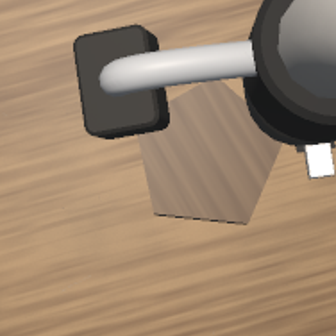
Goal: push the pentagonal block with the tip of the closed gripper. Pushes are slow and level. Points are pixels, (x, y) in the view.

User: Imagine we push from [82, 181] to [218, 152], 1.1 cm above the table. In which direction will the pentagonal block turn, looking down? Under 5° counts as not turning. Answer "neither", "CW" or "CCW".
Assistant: neither
